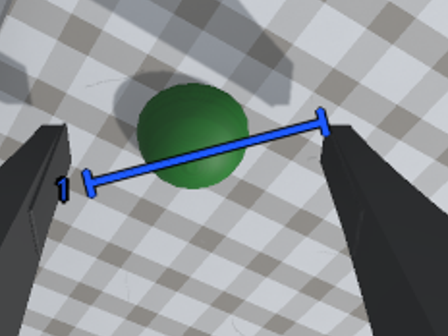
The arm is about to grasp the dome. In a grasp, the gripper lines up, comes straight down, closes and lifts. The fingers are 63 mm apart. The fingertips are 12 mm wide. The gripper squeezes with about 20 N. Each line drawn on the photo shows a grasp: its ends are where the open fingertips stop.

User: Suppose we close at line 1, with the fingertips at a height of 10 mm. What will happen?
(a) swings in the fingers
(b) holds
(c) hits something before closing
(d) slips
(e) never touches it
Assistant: d
